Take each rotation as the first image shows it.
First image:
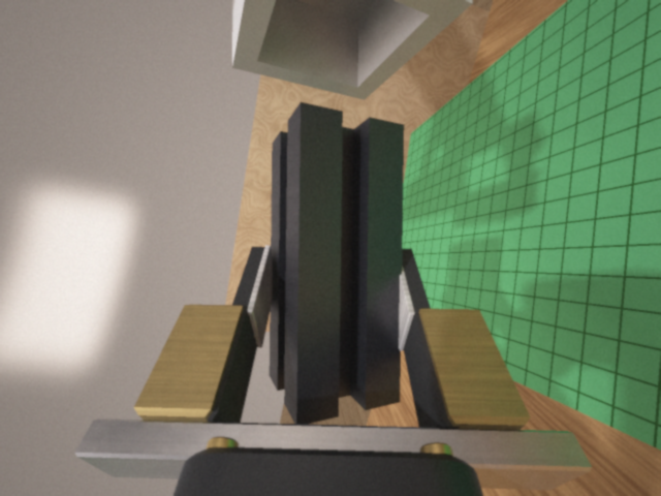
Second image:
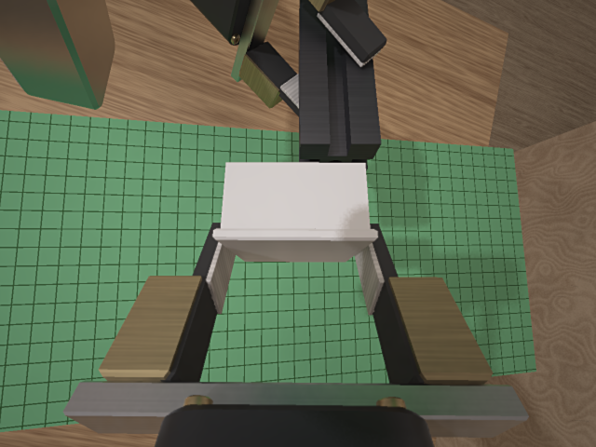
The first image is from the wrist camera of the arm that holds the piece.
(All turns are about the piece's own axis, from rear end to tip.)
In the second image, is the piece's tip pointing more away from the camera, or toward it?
Toward

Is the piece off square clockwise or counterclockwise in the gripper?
Clockwise

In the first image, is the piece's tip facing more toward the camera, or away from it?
Away

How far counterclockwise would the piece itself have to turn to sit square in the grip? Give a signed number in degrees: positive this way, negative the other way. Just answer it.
+24
